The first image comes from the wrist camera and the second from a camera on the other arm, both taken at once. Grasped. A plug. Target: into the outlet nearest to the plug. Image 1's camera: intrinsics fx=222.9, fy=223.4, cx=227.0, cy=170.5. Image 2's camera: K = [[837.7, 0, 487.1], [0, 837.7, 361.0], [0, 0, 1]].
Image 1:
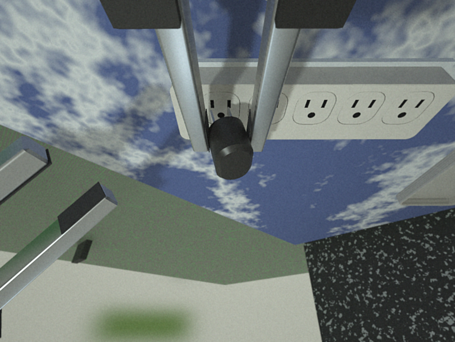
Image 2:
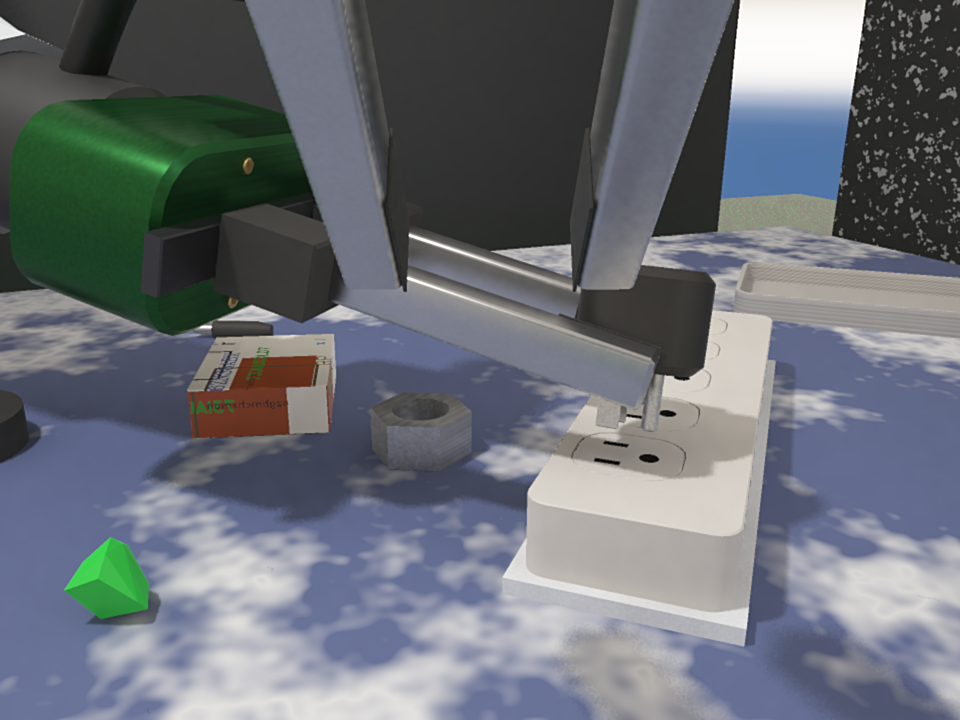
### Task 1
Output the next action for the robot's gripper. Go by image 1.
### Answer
Tilt the plug's tail end 14° left, pivoting on its leading end. Shift the plug 1 mm right and 1 mm away from the camera. Then slide it straight in.
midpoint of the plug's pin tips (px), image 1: x=219, y=116
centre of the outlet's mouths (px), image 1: x=220, y=109
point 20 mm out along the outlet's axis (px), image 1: x=220, y=127
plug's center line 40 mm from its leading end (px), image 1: x=232, y=158
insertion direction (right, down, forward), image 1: [0.00, -0.82, 0.57]
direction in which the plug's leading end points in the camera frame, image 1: [-0.24, -0.81, 0.53]
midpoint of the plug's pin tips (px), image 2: x=628, y=427
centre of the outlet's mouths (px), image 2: x=628, y=455
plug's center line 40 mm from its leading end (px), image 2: x=646, y=288
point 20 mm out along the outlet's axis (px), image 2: x=633, y=391
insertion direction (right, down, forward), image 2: [-0.01, 0.94, 0.33]
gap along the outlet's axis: 9 mm
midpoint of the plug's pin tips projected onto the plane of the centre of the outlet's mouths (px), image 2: x=626, y=456
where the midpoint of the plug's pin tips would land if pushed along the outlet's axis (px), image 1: x=219, y=108

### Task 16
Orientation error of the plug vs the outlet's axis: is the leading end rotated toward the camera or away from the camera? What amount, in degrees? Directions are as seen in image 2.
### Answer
toward, 13°

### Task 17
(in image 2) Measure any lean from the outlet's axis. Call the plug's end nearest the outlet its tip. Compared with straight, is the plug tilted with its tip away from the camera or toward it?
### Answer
It's tilted with its tip toward the camera.

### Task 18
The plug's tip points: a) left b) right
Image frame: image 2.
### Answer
a

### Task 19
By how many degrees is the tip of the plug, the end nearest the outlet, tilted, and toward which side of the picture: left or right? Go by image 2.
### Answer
4° to the left
